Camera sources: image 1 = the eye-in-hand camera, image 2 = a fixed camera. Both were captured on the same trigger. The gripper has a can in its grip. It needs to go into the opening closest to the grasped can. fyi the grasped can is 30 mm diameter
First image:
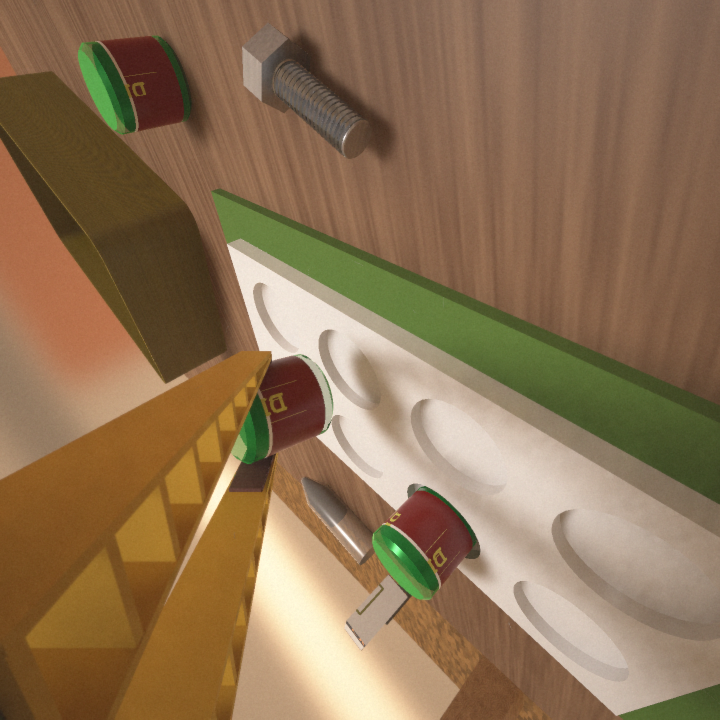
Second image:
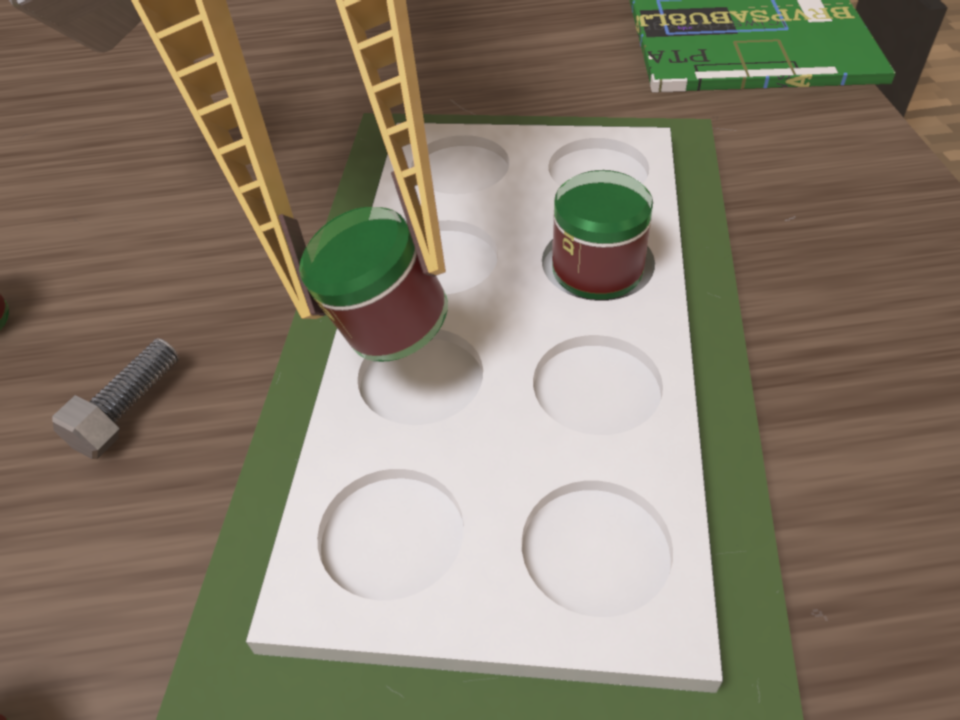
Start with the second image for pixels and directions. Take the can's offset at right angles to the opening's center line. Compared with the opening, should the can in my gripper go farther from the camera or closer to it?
It should go closer to the camera.
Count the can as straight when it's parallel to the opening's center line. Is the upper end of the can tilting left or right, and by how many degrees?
Left, 17 degrees
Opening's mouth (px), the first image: (347, 370)
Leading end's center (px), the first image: (312, 392)
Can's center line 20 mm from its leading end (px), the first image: (262, 409)
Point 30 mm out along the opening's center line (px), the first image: (286, 412)
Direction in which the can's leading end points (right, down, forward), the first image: [0.77, -0.23, 0.60]
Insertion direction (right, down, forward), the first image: [0.73, -0.49, 0.47]
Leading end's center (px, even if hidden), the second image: (400, 322)
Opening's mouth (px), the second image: (420, 373)
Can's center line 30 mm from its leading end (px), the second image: (352, 248)
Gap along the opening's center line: 19.3 mm
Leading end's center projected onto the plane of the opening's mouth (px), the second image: (407, 366)
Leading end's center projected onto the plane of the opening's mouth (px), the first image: (351, 366)
